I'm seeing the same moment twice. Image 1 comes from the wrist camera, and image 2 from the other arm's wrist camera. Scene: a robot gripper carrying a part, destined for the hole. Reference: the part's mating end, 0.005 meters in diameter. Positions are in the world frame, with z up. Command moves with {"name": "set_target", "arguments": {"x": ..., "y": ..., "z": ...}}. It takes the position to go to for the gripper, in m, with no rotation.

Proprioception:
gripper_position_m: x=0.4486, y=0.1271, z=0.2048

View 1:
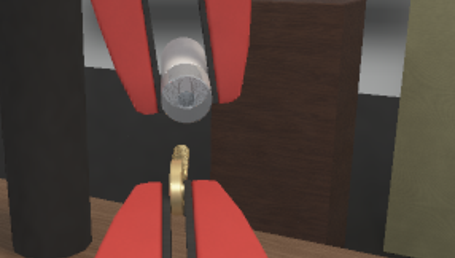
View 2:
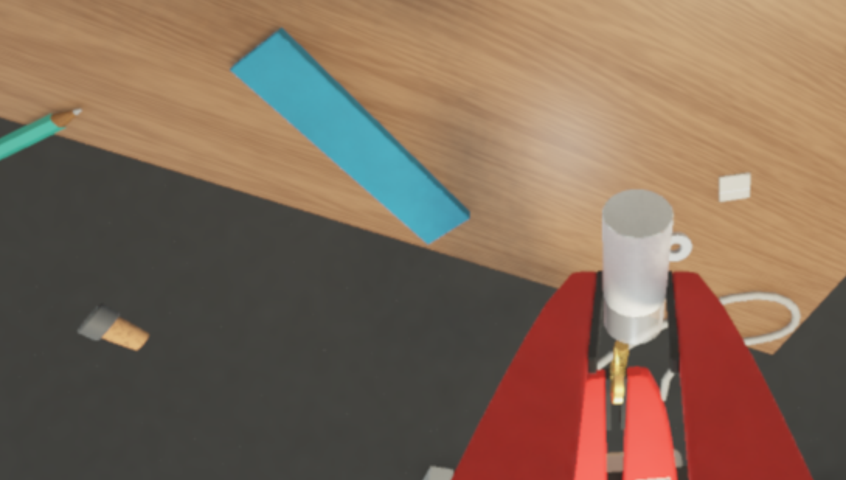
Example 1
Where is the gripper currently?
x=0.4486, y=0.1271, z=0.2048
